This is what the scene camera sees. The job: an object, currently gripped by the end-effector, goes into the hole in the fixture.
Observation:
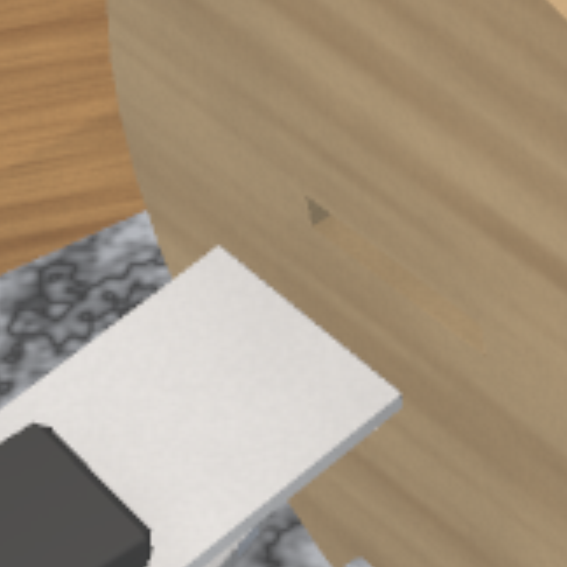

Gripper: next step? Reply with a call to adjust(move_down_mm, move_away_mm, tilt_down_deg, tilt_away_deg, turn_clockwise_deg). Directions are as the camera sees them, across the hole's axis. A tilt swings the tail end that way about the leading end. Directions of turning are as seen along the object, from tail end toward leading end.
adjust(0.2, -0.7, -6, 0, -11)
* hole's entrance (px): [394, 275]
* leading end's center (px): [311, 324]
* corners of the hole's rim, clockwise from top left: [306, 195], [481, 325], [486, 356], [311, 226]
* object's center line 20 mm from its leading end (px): [144, 454]
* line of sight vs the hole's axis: 66 degrees
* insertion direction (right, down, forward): [0.72, -0.48, 0.51]
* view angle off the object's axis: 68 degrees
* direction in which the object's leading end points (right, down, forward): [0.66, -0.56, 0.49]
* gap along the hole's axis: 0.0093 m
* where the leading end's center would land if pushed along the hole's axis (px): [391, 275]
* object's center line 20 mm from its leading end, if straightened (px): [131, 435]
